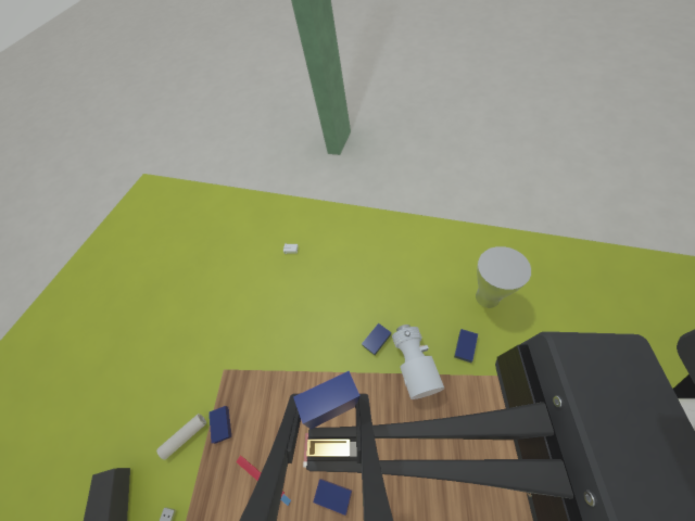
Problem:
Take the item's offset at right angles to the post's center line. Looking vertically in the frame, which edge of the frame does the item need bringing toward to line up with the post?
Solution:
The bottom edge

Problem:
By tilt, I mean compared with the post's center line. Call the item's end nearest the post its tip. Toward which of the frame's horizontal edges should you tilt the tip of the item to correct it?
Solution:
Toward the bottom edge

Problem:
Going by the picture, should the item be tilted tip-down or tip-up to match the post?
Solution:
tip-down

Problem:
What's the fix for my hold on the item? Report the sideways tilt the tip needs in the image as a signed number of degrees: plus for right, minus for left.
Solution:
1.7°

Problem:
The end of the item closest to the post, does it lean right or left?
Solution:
It leans left.

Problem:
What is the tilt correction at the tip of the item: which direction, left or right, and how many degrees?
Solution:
Right, 1.7°

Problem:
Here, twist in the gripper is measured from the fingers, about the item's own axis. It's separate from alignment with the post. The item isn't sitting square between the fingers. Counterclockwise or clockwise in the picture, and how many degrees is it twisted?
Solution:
Counterclockwise, 24.4°

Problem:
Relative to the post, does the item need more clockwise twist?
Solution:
Yes.

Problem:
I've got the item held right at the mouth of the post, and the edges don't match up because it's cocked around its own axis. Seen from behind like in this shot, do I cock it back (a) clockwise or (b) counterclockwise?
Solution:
a
